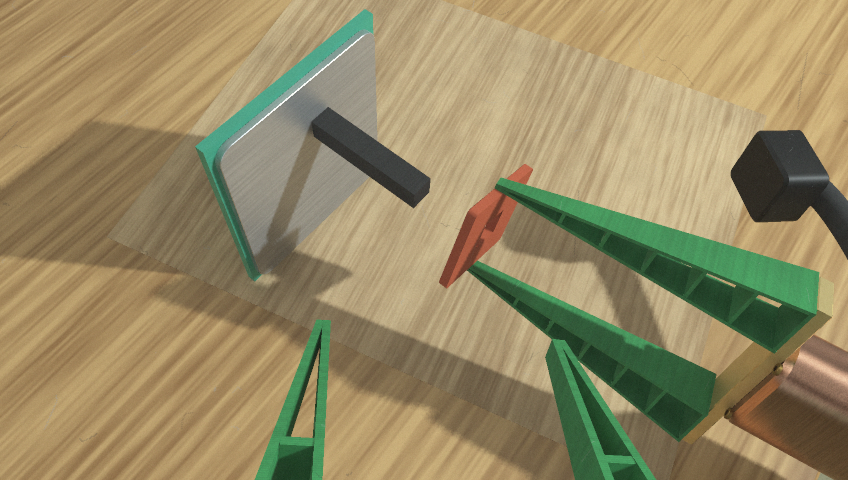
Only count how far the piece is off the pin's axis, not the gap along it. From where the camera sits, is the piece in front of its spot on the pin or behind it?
behind
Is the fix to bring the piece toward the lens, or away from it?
Toward the lens, 2.3 mm.
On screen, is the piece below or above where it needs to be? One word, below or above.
above
